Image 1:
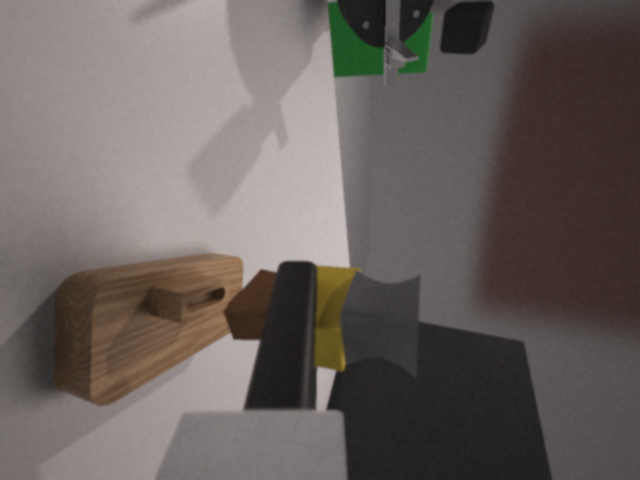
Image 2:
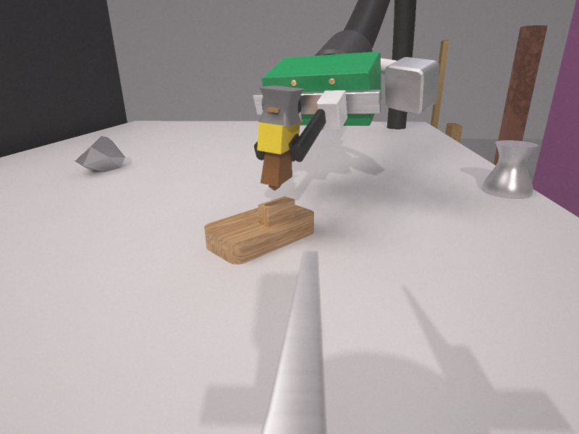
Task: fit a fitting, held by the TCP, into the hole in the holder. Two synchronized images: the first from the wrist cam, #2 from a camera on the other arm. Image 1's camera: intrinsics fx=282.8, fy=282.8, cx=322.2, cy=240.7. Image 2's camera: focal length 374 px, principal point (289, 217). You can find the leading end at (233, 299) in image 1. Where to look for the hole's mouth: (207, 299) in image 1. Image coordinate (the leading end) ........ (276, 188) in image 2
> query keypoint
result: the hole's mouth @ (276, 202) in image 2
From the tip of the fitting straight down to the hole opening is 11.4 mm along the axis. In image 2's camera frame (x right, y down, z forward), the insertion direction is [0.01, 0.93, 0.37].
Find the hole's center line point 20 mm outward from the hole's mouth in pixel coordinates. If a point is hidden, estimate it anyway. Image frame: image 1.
(250, 308)
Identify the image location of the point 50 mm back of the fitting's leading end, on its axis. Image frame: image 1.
(354, 315)
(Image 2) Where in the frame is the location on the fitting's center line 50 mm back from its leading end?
(280, 120)
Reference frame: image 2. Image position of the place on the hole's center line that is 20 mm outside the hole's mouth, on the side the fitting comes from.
(276, 176)
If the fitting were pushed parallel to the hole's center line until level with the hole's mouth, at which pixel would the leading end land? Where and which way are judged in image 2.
(276, 203)
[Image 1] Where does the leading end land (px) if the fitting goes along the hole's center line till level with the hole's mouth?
(210, 295)
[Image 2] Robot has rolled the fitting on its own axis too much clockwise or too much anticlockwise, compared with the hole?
anticlockwise
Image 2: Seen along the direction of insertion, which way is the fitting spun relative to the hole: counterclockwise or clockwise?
It's spun counterclockwise.
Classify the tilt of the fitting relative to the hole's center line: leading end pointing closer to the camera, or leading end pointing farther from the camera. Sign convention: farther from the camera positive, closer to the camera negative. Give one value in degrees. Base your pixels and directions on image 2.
2
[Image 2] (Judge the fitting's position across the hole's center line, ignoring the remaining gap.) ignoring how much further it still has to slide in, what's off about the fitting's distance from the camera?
it's too close
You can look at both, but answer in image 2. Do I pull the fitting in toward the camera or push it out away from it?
Push it out away from the camera, 2.0 mm.
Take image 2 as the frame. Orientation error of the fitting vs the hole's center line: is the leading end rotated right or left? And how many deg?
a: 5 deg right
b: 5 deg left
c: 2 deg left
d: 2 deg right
b
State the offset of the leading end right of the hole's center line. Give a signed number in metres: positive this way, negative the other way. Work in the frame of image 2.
-0.0001
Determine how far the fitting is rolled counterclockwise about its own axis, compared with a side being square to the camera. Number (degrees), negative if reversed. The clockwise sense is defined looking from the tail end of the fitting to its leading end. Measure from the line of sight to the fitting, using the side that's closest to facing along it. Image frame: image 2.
-23
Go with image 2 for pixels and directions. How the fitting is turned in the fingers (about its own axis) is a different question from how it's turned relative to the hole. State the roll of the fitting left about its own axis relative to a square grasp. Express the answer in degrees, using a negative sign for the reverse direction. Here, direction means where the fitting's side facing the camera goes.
0
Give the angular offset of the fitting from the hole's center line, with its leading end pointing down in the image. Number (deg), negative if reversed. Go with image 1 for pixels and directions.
4
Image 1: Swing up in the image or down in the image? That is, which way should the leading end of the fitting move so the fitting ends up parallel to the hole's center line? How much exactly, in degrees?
Up, 4 deg
